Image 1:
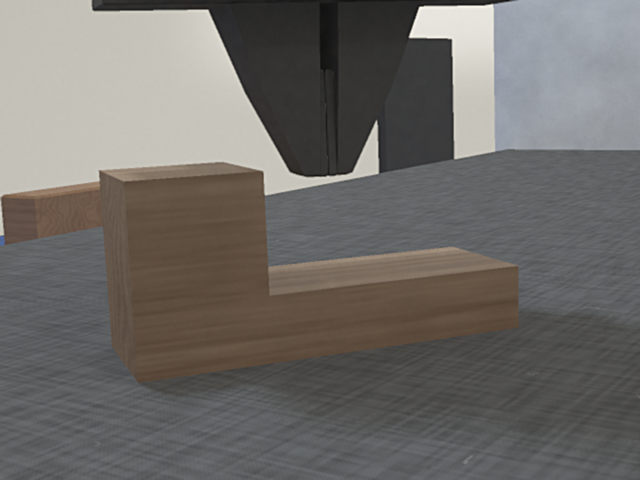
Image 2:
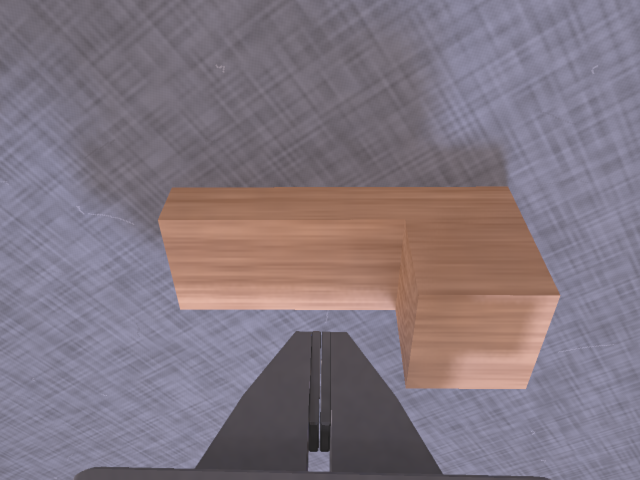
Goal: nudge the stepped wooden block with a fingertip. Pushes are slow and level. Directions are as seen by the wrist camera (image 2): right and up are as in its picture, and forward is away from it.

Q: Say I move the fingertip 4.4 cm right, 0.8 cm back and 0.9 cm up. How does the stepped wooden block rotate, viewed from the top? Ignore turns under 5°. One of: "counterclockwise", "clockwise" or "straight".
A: straight
